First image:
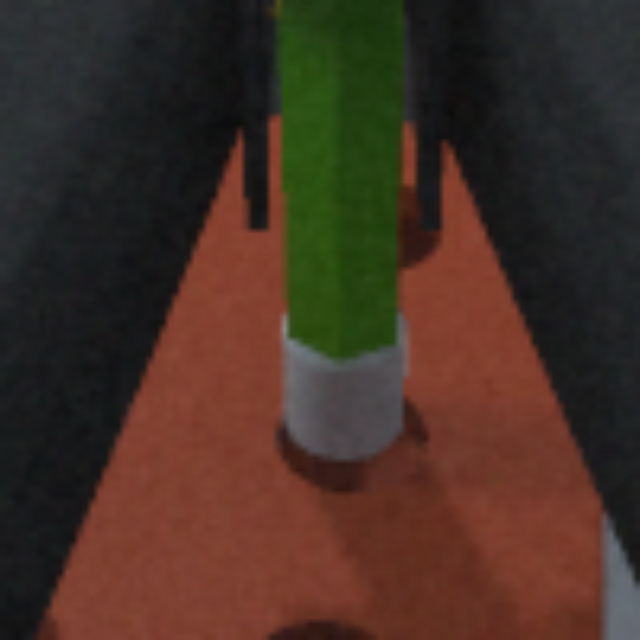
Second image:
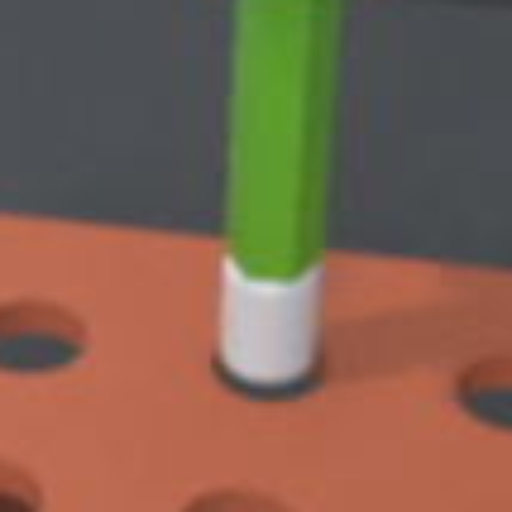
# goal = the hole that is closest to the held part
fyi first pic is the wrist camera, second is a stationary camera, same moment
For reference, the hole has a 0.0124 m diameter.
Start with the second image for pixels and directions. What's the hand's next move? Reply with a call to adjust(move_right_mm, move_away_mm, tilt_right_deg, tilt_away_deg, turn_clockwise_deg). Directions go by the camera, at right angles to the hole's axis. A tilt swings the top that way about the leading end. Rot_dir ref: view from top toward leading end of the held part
adjust(0.4, 0.6, 0, 1, 0)
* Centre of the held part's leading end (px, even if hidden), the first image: (344, 423)
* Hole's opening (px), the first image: (351, 436)
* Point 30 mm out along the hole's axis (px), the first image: (355, 191)
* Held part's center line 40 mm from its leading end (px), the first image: (342, 79)
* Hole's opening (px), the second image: (269, 364)
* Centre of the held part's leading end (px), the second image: (266, 358)
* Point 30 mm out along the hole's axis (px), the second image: (284, 131)
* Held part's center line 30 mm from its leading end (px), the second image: (280, 125)
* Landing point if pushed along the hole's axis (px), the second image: (266, 367)
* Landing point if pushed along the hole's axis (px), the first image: (344, 433)
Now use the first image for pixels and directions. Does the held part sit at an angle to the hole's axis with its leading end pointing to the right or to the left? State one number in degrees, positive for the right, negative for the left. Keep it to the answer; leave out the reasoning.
1
